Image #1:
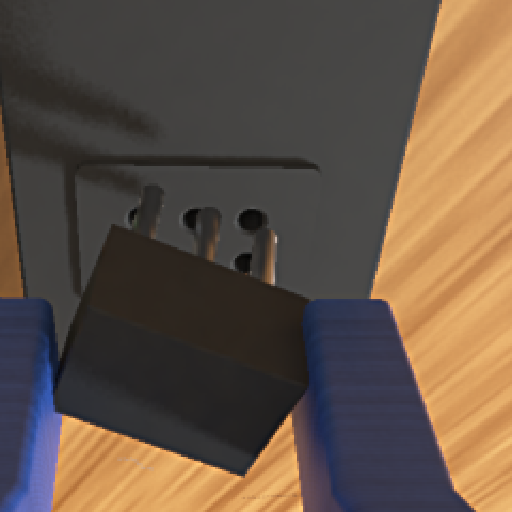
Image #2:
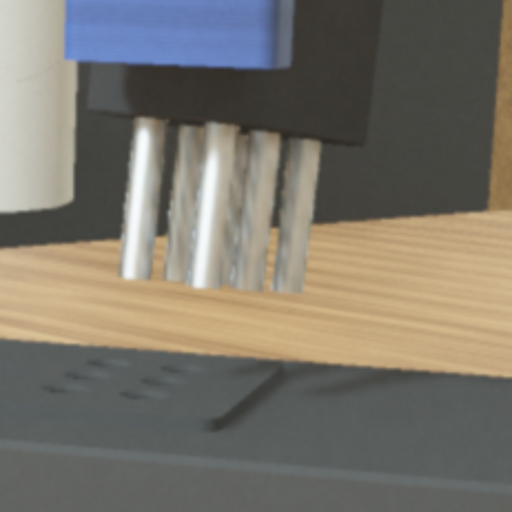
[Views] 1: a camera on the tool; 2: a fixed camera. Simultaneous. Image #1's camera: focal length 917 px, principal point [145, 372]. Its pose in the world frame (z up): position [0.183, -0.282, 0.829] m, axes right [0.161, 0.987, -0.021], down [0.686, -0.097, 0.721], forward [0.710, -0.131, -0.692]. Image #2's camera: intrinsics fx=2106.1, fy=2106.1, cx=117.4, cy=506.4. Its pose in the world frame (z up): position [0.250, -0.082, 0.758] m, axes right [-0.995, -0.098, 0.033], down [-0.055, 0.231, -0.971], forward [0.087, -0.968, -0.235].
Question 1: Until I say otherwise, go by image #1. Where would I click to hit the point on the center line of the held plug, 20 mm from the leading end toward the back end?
[182, 336]

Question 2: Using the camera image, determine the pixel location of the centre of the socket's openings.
[194, 243]

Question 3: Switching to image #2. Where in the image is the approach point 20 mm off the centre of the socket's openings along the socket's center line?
[133, 178]

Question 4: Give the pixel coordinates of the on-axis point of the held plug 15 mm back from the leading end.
[229, 132]

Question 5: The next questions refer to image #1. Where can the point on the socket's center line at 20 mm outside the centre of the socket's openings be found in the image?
[197, 336]

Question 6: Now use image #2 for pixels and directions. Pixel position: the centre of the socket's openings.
[126, 378]

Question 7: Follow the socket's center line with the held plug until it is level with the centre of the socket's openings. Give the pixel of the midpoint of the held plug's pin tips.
[208, 384]

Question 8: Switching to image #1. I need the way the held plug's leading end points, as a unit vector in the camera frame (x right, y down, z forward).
[0.14, -0.68, 0.72]

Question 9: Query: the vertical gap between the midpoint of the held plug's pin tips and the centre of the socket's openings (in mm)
10.0

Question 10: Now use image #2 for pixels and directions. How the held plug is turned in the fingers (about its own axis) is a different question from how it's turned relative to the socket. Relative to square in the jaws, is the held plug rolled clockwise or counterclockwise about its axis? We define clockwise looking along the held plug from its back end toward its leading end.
Clockwise

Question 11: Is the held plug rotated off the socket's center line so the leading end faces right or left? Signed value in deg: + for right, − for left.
-4

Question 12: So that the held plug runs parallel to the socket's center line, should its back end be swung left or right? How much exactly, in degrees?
4 degrees left

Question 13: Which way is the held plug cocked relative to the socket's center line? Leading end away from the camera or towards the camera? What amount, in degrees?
6 degrees towards

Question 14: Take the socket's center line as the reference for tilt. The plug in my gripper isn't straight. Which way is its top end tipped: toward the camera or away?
Away from the camera.

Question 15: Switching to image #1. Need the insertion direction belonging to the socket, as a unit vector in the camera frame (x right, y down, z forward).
[0.02, -0.72, 0.69]

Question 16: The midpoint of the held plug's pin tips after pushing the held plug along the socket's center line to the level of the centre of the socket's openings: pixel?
[196, 195]

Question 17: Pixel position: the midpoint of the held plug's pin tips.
[198, 239]

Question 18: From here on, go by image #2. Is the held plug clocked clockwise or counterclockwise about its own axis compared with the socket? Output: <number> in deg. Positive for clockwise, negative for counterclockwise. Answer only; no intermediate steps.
20

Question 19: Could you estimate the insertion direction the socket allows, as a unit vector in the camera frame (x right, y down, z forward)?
[-0.03, 0.97, 0.24]

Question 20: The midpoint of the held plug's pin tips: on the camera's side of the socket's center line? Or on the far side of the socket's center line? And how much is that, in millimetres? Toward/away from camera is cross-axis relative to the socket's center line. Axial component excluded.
1.9 mm to the camera's side

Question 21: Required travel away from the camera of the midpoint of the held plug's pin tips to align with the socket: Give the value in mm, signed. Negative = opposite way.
1.9

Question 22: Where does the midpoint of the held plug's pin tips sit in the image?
[212, 285]

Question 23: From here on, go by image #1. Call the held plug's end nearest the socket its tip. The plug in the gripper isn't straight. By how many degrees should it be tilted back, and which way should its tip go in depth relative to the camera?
3°, tip toward the camera

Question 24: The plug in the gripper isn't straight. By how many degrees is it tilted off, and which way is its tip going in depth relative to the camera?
3°, tip away from the camera
